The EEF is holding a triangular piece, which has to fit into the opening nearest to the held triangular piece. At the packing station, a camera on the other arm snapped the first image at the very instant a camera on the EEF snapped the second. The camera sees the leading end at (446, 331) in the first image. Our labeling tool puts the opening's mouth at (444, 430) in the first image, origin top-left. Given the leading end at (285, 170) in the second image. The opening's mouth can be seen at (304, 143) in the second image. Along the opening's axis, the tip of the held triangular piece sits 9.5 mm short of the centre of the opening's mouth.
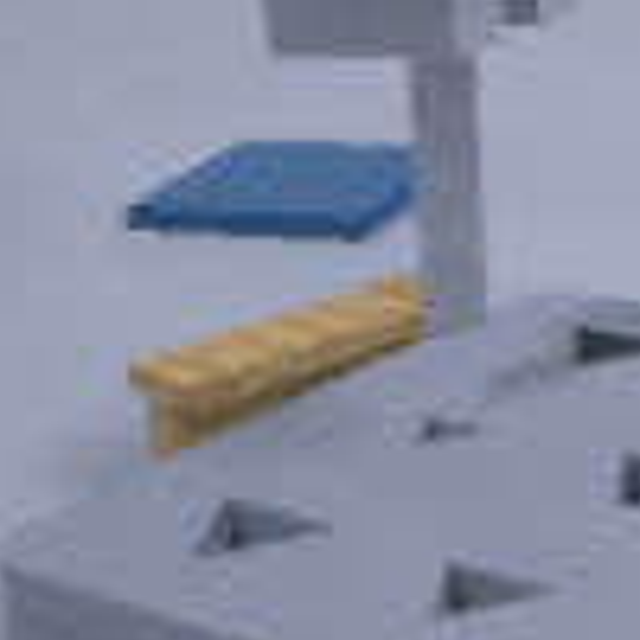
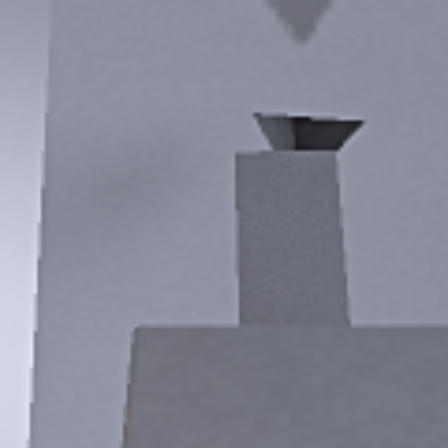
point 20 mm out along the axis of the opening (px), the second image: (314, 304)
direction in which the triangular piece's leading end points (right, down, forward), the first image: [0.06, 0.91, 0.41]
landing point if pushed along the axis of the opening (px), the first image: (451, 413)
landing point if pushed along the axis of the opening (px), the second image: (281, 97)
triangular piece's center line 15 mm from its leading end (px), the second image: (292, 295)
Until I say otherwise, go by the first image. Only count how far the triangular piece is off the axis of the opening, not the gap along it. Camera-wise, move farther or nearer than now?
Nearer
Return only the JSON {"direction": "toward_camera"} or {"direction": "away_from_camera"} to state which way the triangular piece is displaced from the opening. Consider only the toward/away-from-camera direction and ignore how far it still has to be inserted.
{"direction": "away_from_camera"}
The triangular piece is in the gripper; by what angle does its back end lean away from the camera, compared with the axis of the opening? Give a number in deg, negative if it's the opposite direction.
0.5
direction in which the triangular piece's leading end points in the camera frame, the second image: [-0.04, -0.67, 0.74]
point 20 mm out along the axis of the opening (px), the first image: (432, 251)
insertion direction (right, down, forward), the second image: [-0.04, -0.68, 0.74]
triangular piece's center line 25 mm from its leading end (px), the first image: (433, 101)
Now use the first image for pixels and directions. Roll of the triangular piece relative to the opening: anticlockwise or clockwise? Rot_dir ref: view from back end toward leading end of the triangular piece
anticlockwise
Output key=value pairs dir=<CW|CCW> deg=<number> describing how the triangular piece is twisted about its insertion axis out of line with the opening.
dir=CCW deg=6.7
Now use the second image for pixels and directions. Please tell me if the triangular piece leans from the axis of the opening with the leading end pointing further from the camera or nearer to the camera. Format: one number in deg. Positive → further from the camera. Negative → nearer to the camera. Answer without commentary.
0.6
